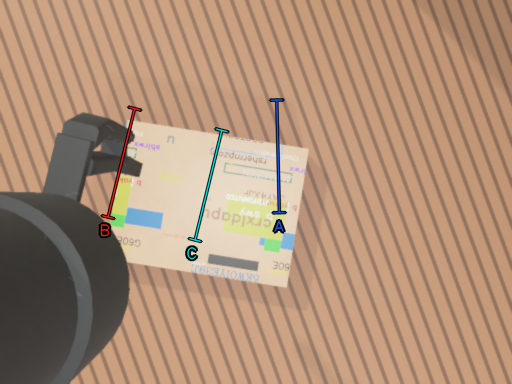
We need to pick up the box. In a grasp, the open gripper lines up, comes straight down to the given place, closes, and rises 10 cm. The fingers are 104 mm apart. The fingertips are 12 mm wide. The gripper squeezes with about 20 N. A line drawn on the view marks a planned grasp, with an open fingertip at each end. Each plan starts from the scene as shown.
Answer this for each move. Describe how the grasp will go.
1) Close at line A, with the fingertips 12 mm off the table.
A finger hits the box on the way in.
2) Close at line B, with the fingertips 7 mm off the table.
It slips out as the fingers close.
